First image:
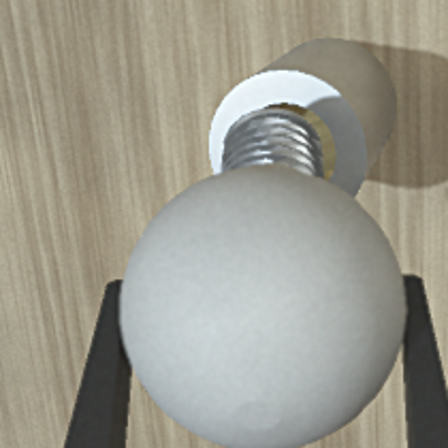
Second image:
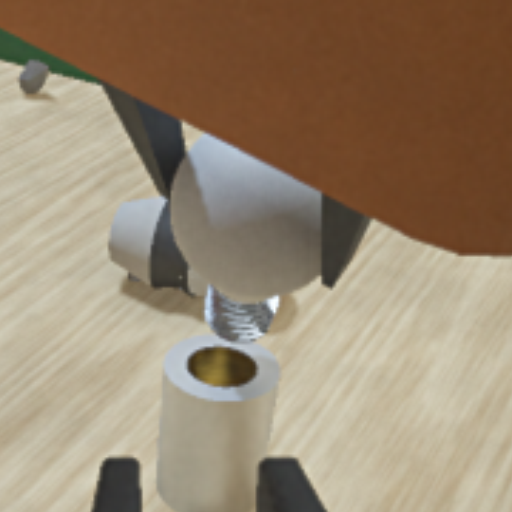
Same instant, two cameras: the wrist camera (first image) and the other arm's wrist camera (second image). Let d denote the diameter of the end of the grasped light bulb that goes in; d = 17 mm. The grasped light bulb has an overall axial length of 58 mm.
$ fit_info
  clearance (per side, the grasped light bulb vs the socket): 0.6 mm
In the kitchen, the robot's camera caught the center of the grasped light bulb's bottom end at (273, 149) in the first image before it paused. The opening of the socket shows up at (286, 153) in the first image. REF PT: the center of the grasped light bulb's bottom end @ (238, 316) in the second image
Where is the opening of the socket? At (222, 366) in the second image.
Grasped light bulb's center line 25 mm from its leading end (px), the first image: (268, 243)
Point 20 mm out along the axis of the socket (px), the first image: (257, 184)
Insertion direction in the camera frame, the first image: [0.21, -0.40, 0.89]
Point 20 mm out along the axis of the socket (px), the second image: (229, 297)
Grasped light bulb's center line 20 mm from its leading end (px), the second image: (249, 265)
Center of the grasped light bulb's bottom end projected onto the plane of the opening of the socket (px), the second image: (233, 360)
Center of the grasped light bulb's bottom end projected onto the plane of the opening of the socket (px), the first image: (291, 131)
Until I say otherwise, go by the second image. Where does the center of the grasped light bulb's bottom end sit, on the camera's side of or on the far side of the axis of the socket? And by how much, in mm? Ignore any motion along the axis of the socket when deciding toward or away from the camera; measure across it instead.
3.2 mm to the far side
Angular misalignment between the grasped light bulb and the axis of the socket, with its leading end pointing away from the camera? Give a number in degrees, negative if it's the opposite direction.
22
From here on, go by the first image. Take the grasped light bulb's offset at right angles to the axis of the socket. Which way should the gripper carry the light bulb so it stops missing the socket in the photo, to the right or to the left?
It should carry it to the left.
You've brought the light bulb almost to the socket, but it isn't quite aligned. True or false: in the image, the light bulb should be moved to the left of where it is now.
True
